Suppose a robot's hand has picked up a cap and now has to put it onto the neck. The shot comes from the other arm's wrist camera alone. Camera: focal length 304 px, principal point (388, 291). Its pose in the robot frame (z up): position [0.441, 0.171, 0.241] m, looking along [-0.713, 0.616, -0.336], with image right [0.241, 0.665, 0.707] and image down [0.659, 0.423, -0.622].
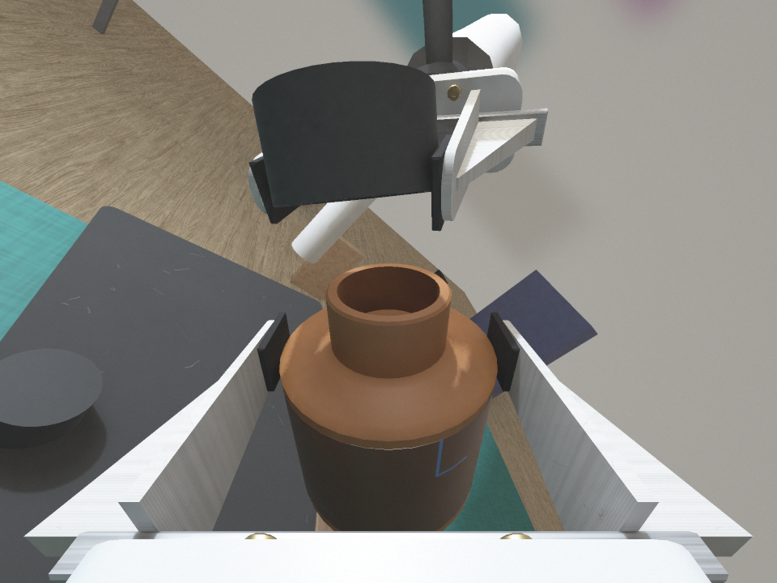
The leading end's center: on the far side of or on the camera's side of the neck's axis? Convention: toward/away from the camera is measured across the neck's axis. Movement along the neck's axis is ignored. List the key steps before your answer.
Leading end at (358, 199), neck at (388, 287)
Gap along the axis ≈ 25.5 mm
Pushed straight on, it lands at (362, 286)
Its miss has a component of 1.9 px away from the camera
Scale that way ≈ 1.58 px/mm
Offset = 1.9 / 1.58 = 1.2 mm
Answer: Far side
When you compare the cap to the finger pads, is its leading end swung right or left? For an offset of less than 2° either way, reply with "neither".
Right
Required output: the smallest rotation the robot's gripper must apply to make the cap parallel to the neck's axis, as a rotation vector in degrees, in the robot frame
[-2, 10, 9]
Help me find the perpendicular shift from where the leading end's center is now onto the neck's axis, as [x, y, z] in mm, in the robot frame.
[2.7, 4.9, 5.5]
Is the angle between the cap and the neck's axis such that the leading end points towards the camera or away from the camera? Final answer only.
Towards
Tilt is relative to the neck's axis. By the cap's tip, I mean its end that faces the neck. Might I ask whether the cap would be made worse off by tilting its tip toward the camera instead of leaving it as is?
Yes
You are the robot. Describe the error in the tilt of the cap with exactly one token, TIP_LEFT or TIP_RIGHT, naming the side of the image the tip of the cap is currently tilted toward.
TIP_RIGHT
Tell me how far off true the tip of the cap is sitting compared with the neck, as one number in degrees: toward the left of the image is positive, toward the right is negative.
-5°
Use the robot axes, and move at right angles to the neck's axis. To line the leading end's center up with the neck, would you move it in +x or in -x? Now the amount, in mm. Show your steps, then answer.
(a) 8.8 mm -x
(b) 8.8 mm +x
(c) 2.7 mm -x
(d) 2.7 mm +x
Move right ≈ 7.7 mm, along [0.20, 0.68, 0.71]
Move away from the camera ≈ -1.2 mm, along [-0.95, 0.30, -0.03]
x: 7.7 × 0.2 + -1.2 × -0.95 = 2.7 mm
Answer: d
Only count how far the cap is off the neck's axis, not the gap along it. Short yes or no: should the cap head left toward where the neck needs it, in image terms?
No
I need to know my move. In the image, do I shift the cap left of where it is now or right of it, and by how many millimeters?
Right of it, 7.7 mm
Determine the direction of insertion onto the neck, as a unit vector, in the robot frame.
[0.23, 0.67, -0.71]
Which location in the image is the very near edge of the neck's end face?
(392, 321)
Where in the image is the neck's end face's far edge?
(386, 263)
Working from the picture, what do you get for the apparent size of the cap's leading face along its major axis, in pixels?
167
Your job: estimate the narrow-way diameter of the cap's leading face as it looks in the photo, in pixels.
3
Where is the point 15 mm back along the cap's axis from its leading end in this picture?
(350, 135)
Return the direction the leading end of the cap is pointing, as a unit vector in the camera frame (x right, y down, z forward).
[0.10, 0.95, 0.29]
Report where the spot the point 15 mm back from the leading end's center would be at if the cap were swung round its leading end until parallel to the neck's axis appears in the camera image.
(355, 133)
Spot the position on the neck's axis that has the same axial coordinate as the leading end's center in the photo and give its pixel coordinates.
(388, 199)
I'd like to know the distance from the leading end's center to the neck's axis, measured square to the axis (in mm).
7.8
